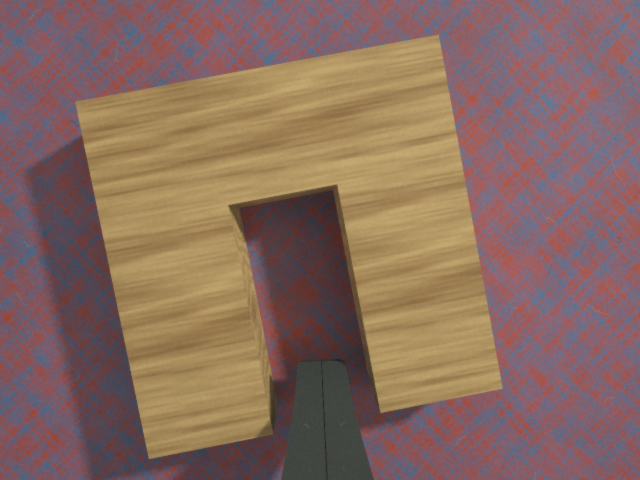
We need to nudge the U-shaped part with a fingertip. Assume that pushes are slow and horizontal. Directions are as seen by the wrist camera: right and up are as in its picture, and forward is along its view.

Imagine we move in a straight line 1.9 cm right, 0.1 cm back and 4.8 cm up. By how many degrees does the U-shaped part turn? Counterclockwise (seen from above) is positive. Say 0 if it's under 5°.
31
